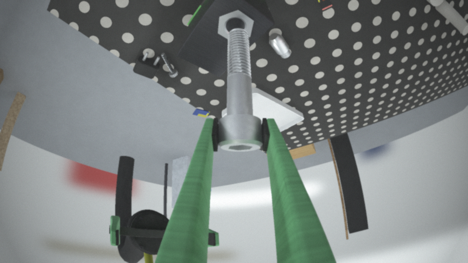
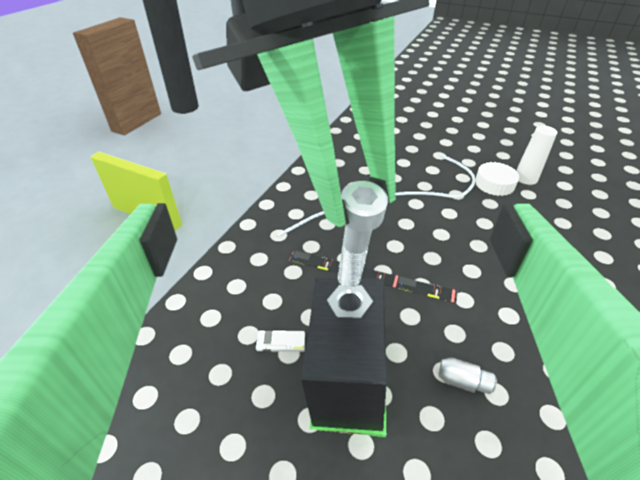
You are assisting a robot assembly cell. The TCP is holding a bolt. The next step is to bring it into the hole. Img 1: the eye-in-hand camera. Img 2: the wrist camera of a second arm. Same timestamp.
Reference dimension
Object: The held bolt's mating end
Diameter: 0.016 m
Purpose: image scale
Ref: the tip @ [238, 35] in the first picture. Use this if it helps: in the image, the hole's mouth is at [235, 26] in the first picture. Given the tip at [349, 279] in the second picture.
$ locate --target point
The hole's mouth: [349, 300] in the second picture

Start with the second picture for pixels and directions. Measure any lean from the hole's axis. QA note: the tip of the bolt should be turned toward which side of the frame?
Right
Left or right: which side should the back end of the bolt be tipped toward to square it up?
Left
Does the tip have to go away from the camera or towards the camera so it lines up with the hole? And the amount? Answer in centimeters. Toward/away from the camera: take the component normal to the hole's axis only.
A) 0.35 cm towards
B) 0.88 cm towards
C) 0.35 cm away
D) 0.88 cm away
A
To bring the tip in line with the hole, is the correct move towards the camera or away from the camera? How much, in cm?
towards, 0.35 cm
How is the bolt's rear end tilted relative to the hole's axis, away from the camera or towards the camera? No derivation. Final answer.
towards
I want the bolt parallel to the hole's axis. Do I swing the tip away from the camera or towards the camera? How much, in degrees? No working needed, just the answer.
towards, 11 deg
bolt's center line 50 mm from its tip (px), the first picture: [239, 89]
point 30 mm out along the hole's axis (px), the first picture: [235, 44]
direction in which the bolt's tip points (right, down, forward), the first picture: [0.00, -0.95, 0.30]
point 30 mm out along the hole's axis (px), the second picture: [348, 273]
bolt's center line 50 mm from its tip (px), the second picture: [357, 237]
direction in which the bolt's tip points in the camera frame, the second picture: [-0.04, 0.60, 0.80]
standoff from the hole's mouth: 1.98 cm
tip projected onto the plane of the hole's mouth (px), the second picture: [349, 296]
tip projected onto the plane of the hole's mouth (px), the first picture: [237, 24]
